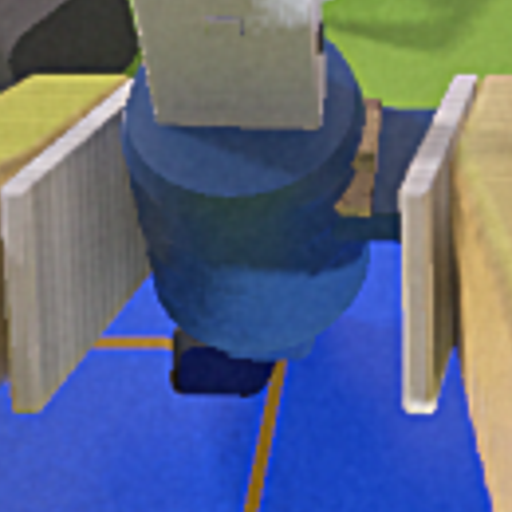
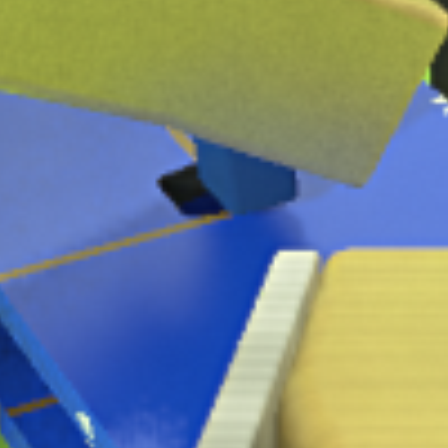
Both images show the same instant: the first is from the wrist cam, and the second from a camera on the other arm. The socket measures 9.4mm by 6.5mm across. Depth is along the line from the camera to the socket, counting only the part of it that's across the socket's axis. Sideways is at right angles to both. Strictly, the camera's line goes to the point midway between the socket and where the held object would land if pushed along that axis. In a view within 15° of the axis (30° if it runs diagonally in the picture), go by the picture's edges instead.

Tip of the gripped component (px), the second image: (246, 185)
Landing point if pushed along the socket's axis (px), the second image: (248, 202)
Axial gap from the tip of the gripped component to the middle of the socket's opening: 0.16 cm
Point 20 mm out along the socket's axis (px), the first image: (186, 210)
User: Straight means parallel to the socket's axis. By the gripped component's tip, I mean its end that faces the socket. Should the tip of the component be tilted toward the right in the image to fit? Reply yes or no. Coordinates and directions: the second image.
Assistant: no
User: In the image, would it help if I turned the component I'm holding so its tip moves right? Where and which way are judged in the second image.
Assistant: No
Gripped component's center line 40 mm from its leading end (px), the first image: (235, 51)
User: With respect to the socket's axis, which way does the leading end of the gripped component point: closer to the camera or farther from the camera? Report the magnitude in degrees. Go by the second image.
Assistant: Farther, 7.2°
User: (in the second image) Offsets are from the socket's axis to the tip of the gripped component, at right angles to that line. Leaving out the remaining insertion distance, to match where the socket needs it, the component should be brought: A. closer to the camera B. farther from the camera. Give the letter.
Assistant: B
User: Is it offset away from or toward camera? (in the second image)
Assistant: Toward
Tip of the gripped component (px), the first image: (271, 328)
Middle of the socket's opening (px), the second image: (207, 188)
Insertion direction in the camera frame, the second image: [0.01, 0.92, 0.40]
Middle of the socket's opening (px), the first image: (224, 359)
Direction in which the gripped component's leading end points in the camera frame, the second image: [0.07, 0.85, 0.52]
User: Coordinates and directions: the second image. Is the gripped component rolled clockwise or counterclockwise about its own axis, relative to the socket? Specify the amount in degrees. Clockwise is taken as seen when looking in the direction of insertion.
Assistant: Counterclockwise, 2.4°
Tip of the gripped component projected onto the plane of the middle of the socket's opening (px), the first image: (274, 339)
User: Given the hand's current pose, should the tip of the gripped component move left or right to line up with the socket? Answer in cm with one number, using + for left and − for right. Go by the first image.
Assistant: +0.42
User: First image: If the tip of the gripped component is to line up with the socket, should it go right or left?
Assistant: Left
